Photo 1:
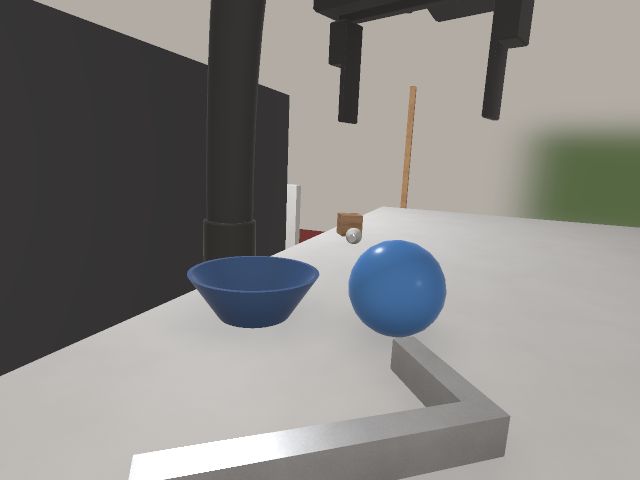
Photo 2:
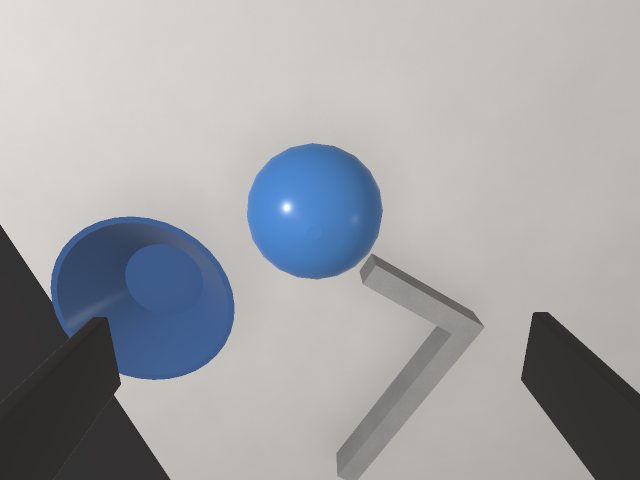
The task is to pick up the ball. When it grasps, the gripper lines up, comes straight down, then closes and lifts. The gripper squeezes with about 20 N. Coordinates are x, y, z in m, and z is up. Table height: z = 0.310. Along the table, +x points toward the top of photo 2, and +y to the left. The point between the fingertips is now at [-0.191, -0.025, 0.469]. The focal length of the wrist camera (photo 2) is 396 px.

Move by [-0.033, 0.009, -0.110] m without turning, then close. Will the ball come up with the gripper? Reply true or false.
false

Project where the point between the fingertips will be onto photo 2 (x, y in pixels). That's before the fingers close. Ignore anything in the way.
[303, 284]

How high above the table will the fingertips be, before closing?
0.049 m

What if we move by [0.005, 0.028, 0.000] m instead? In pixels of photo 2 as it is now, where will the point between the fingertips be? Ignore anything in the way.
[209, 330]

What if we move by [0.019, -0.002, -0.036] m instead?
[325, 236]

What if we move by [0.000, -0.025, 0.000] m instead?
[419, 347]

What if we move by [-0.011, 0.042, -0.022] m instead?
[188, 337]
